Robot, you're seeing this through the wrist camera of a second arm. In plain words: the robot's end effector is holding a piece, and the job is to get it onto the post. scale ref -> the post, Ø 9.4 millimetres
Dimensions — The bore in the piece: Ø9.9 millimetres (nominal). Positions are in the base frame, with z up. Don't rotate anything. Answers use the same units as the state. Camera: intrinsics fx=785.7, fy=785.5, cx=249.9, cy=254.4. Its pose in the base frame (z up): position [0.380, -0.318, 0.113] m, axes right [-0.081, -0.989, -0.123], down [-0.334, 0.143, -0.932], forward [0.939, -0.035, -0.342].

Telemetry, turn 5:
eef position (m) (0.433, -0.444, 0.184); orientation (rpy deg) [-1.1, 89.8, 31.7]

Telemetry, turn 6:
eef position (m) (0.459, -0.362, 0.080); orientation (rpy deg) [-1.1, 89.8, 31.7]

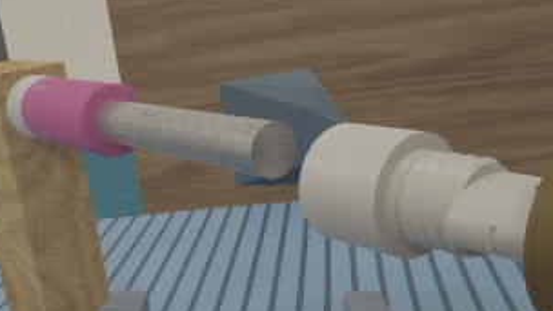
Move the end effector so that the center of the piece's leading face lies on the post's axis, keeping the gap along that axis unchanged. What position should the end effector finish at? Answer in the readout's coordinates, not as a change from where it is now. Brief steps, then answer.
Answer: Now at (0.459, -0.362, 0.080)
Move by (-0.001, 0.002, 0.004)
x: 0.459 - 0.001 = 0.458
y: -0.362 + 0.002 = -0.360
z: 0.080 + 0.004 = 0.084
Answer: (0.458, -0.360, 0.084)
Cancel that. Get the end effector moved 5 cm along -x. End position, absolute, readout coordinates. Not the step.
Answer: (0.409, -0.362, 0.080)
